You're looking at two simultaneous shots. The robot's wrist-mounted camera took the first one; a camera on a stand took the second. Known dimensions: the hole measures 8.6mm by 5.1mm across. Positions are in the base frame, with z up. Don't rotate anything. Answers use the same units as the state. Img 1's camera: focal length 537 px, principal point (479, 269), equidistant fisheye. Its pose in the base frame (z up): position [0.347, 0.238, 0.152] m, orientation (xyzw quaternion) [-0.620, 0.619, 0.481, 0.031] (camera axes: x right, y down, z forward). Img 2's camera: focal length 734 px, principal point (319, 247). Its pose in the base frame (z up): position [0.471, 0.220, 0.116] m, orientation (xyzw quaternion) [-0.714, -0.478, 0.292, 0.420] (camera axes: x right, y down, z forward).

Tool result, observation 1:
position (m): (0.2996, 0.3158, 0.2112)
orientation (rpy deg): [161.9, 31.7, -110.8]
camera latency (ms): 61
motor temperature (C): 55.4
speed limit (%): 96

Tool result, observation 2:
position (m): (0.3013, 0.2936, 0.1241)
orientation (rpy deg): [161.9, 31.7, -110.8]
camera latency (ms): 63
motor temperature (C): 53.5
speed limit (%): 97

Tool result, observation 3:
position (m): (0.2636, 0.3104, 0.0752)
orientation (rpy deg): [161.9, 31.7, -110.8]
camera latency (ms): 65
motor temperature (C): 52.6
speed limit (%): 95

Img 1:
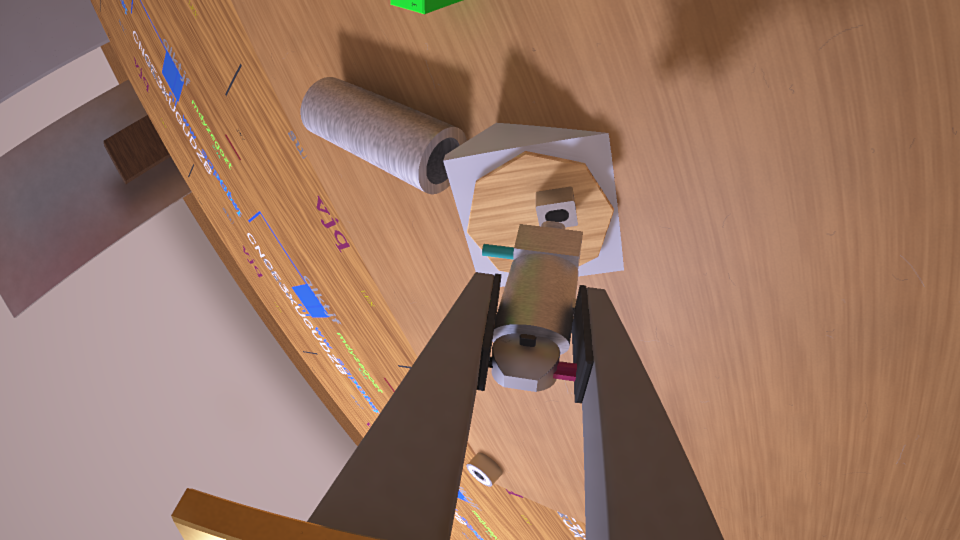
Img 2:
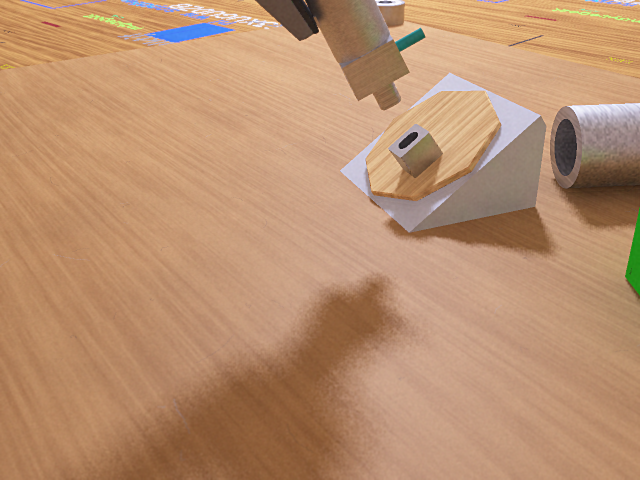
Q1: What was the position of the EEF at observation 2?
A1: (0.3013, 0.2936, 0.1241)
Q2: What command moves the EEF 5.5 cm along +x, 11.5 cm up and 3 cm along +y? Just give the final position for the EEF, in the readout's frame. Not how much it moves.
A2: (0.3186, 0.3404, 0.1902)
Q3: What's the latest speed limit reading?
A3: 95%
